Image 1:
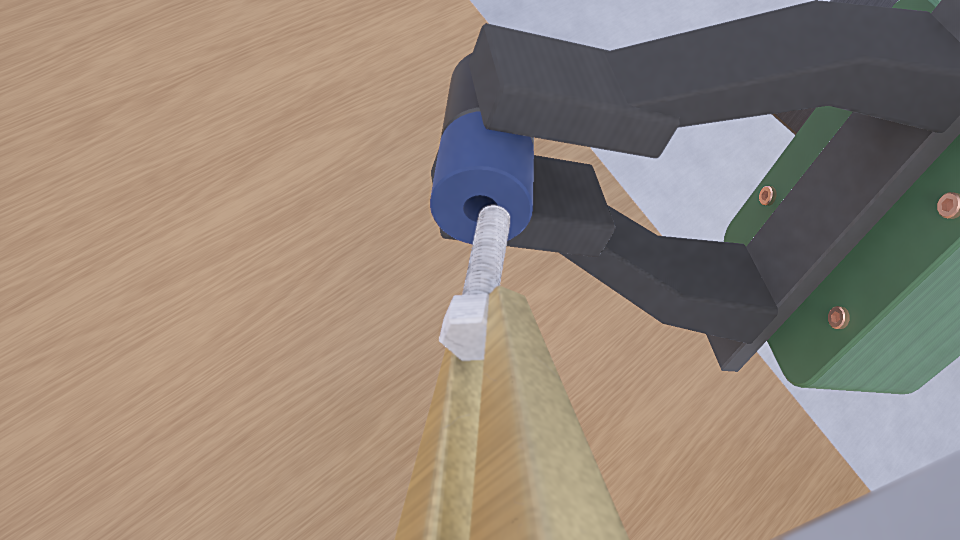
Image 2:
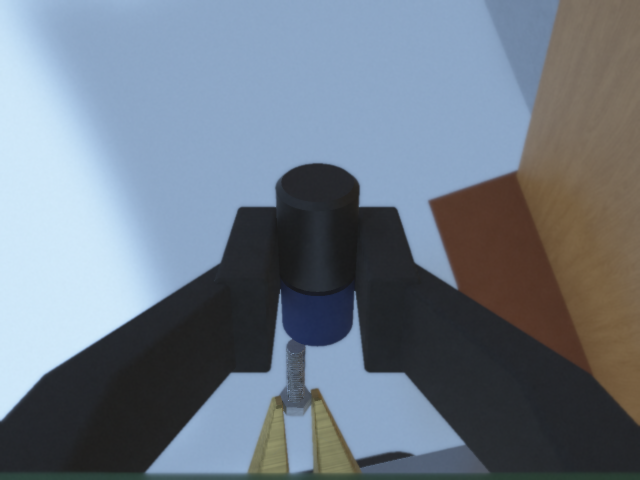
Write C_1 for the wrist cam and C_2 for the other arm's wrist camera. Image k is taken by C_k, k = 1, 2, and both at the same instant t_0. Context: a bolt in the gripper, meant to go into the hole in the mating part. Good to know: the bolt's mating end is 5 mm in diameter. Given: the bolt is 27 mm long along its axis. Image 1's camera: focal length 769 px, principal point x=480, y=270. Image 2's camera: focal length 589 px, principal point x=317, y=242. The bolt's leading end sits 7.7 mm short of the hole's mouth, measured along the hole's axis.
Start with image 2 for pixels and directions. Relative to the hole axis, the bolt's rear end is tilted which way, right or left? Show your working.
Tip at x=296, y=345
20 mm back along its center line: x=295, y=391
If it were straight, that would be at x=297, y=396
The difference has a component of 2.2 px left
At about 3.7 px/mm, that's 2.2 / 3.7 = 0.6 mm
Its rear end leans asin(0.6 / 20) = 2° that way, so its tip points right
=> left
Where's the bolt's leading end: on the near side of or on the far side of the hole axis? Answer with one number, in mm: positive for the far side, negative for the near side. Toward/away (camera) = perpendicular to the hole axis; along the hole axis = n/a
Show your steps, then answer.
Image 2: tip at x=296, y=345, hole at x=317, y=321
Image 1: tip at x=494, y=217, hole at x=480, y=209
Let g be the gap along the axis, d the offset away from image 2's camera, and s the offset to the right in image 2
s ≈ -5.4 mm
In image 2 it looks 6.1 mm out along the axis: 0.7 g - 0.71 d - 0.02 s = 6.1
In image 1 it looks 2.2 mm across the axis (right is positive): -0.96 d - 0.27 s = 2.2
Solving: g = 7.8 mm, d = -0.8 mm
=> -0.8
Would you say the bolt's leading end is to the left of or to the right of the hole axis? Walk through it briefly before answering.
Tip at x=296, y=345, hole at x=317, y=321
Gap along the axis ≈ 7.7 mm
Pushed straight in, it lands at x=295, y=324
Its miss has a component of 22.4 px left
Scale that way ≈ 4.15 px/mm
Offset = 22.4 / 4.15 = 5.4 mm
=> left
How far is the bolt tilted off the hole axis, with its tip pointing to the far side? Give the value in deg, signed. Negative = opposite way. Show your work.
Tip at x=296, y=345
20 mm back along its center line: x=295, y=391
If it were straight, that would be at x=297, y=396
The difference has a component of 4.8 px to the far side
At about 3.02 px/mm, that's 4.8 / 3.02 = 1.6 mm
Its rear end leans asin(1.6 / 20) = 5° that way, so its tip points to the near side
=> -5
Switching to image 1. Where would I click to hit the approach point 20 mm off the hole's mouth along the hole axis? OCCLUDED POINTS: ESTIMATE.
x=472, y=295
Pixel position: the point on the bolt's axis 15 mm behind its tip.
x=482, y=282
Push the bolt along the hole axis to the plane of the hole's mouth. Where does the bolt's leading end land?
x=497, y=186
